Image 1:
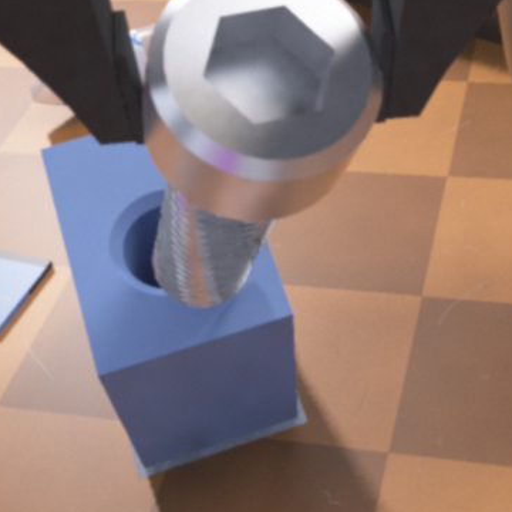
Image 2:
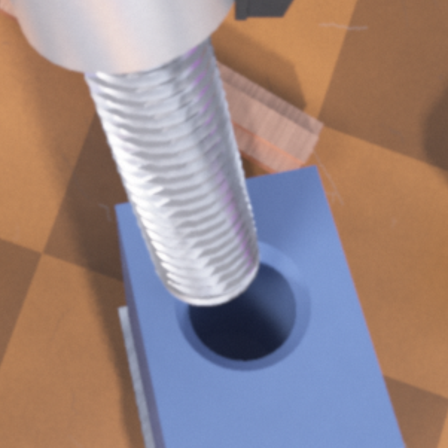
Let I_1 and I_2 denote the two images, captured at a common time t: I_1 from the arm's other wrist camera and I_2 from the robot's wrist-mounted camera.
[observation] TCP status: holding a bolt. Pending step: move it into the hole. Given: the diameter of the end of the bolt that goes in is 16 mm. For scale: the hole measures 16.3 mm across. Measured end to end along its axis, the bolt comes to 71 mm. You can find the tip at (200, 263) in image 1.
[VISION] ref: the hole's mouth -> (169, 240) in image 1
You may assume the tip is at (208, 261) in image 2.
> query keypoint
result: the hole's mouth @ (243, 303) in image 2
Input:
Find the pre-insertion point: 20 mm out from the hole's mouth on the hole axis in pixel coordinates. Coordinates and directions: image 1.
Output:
(153, 179)
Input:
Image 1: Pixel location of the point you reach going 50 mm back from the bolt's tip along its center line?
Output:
(241, 144)
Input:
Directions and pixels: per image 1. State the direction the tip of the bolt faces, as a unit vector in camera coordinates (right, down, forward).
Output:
[-0.21, 0.34, 0.92]
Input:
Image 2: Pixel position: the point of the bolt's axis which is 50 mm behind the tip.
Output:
(141, 34)
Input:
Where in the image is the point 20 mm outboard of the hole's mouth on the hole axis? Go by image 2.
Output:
(251, 253)
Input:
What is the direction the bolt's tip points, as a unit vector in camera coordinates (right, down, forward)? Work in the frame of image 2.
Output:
[0.17, 0.64, 0.75]
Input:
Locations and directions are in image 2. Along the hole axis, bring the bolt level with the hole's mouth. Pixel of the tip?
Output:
(208, 265)
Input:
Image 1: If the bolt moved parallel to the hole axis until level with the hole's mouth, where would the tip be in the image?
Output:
(201, 268)
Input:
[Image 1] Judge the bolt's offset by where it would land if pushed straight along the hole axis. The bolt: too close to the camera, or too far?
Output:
Too close
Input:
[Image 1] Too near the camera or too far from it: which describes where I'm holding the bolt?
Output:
Too near the camera.
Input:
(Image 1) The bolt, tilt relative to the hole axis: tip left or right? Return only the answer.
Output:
Left
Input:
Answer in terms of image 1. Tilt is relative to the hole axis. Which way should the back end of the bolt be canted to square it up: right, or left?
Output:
It should be canted left.
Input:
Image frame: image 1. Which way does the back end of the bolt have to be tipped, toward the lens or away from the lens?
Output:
Away from the lens
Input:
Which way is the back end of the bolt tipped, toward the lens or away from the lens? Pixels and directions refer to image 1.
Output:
Toward the lens
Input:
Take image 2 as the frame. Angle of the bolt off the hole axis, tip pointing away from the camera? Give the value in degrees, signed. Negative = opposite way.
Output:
-9
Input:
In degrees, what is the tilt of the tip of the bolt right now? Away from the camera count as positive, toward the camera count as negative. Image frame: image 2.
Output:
-9°
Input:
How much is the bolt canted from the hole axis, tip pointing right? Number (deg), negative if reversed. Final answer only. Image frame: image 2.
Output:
12
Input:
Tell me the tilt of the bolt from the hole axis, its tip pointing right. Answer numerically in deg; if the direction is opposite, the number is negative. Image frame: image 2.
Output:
12
